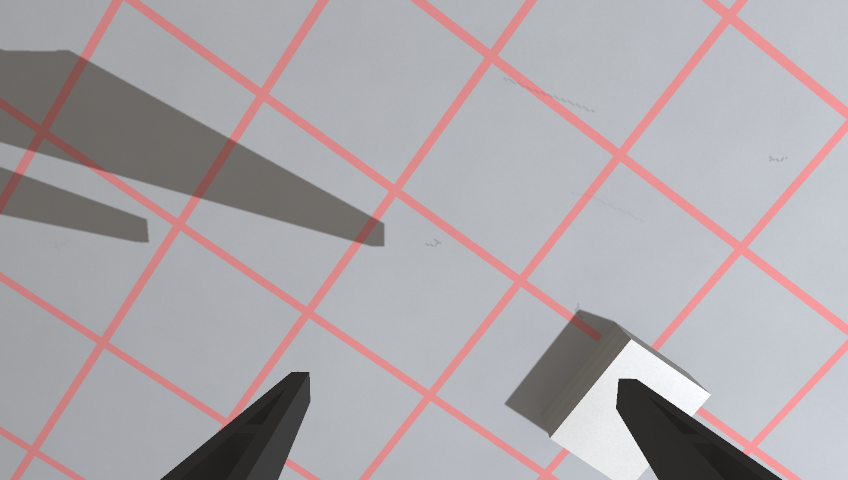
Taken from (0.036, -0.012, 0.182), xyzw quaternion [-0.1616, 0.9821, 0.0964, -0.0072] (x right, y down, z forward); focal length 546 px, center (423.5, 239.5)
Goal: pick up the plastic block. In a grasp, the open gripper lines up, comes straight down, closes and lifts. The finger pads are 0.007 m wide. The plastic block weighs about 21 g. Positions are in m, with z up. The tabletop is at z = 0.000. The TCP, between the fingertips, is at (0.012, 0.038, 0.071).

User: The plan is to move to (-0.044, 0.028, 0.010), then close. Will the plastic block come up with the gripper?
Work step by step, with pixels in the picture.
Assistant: Open fingertips: (520, 328) and (724, 332)
Their height above the table: 0.010 m
Way in: clear.
The fingers overlap it by 0.007 m from their tips.
They meet a corner or a slope.
That's too steep for friction to hold.
Answer: No.

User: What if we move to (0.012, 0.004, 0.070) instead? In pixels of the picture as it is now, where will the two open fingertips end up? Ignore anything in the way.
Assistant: (356, 243) and (677, 248)
